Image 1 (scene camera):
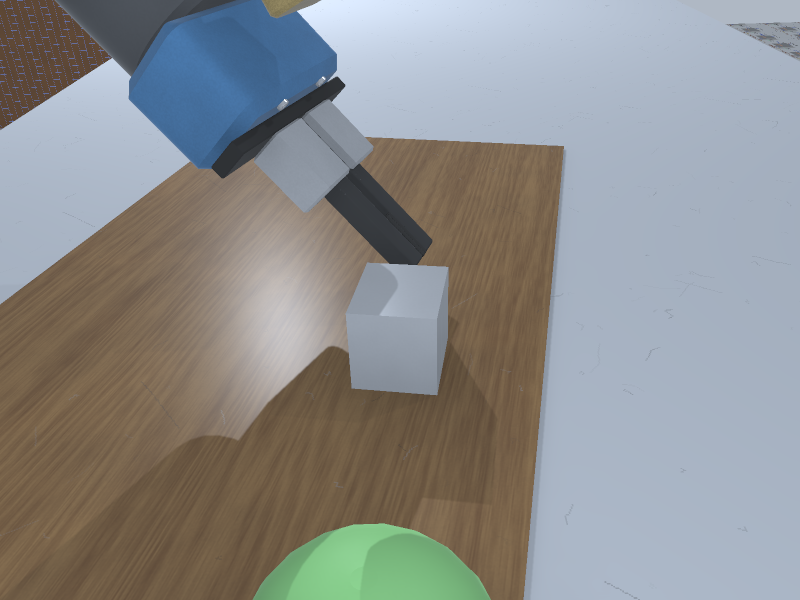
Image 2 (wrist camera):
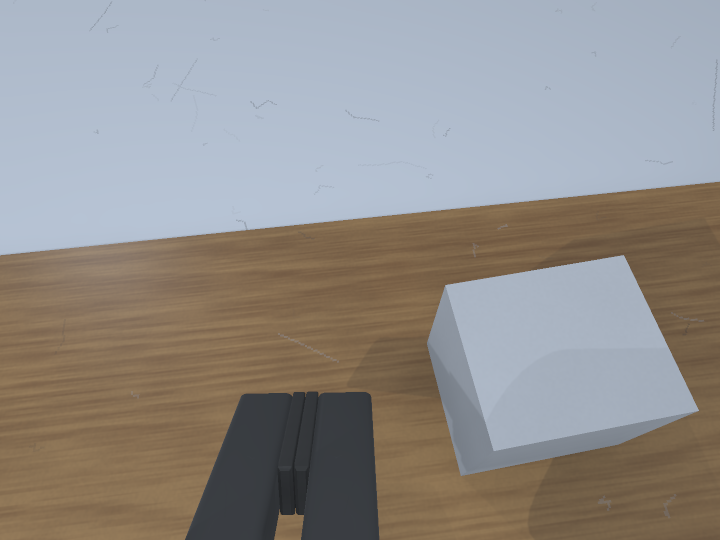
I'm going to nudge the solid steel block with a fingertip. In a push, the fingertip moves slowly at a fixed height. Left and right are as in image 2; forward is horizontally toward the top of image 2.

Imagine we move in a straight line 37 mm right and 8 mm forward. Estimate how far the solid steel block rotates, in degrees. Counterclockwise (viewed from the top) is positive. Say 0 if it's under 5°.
0

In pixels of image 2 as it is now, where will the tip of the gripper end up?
(495, 373)

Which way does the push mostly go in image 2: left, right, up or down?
right

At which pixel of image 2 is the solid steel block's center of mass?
(538, 371)

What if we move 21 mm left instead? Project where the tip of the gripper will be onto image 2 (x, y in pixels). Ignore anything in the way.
(196, 411)
